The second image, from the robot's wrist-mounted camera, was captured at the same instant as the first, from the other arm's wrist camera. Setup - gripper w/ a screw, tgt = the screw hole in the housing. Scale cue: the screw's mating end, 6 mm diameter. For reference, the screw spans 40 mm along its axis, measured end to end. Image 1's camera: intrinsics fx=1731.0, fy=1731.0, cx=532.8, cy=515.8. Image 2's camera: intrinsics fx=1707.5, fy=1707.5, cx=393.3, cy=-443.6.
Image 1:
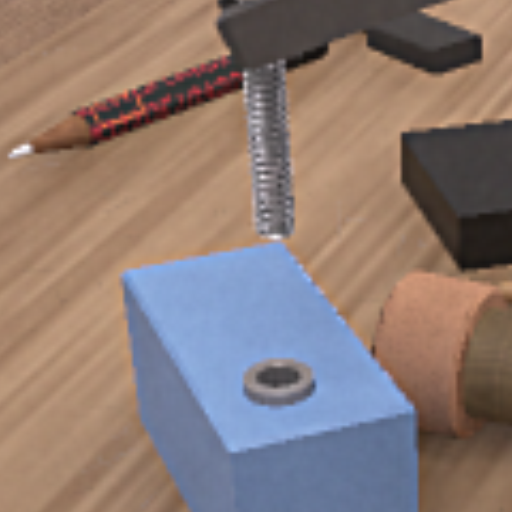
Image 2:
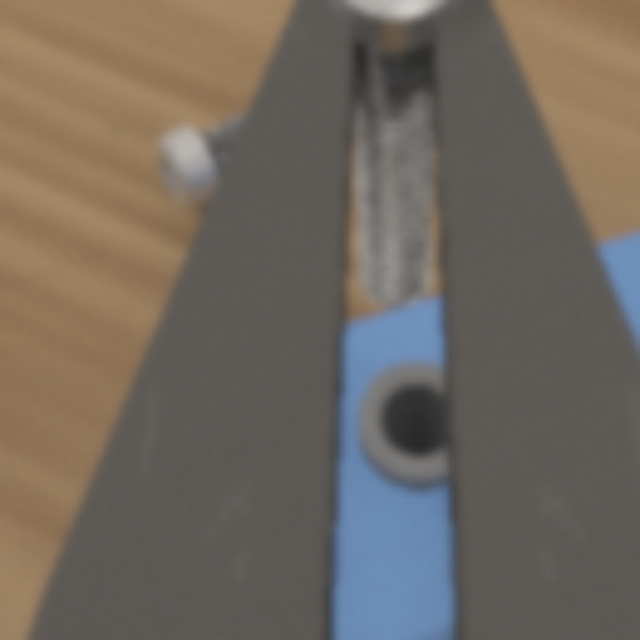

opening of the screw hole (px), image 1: [278, 374]
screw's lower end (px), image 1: [275, 231]
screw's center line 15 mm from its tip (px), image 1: [268, 134]
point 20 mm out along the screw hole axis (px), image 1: [268, 257]
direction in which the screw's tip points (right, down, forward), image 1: [-0.03, 0.79, 0.62]
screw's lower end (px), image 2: [395, 277]
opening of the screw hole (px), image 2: [418, 416]
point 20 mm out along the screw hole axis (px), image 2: [432, 300]
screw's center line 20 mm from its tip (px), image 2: [395, 133]
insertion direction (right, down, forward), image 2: [-0.05, 0.80, 0.60]
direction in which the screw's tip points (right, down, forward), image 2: [0.00, 0.80, 0.61]
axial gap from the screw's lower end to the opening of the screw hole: 25.8 mm
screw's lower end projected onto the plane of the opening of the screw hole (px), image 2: [380, 431]
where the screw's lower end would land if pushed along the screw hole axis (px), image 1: [287, 385]
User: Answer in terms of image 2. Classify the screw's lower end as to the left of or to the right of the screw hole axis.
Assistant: left
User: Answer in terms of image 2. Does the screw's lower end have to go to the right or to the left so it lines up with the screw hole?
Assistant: right
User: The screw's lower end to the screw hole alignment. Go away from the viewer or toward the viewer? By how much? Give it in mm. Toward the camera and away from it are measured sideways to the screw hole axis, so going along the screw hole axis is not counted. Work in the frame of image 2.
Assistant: 1.8 mm away
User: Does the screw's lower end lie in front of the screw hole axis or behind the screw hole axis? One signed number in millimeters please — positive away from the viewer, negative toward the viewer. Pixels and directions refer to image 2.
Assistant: -1.8
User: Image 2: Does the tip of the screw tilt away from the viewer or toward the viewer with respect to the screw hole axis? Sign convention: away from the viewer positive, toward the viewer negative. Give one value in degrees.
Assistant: 0.7
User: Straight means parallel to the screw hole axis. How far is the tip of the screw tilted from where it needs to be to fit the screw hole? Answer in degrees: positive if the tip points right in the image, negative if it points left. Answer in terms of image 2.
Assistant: +3.0°
